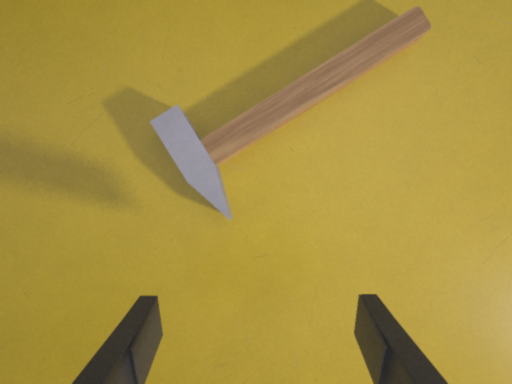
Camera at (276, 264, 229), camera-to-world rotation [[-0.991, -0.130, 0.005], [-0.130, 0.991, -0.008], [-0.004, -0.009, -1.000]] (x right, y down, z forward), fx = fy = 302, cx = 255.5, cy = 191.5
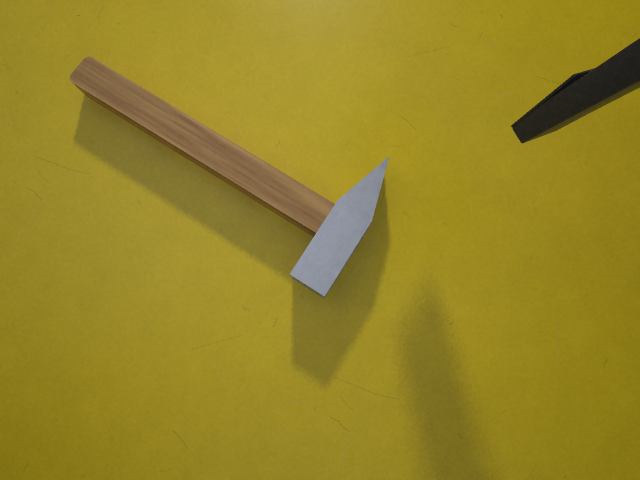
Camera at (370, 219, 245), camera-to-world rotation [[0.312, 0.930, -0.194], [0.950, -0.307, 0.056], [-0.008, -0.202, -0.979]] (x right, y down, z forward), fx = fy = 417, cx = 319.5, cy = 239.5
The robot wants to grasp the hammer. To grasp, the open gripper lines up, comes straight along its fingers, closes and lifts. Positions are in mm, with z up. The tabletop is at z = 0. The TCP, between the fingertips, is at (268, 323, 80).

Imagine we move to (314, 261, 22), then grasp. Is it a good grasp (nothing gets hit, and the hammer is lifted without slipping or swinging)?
No.

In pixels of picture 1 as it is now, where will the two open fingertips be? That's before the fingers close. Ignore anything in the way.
(132, 183) and (272, 181)

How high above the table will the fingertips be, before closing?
22 mm
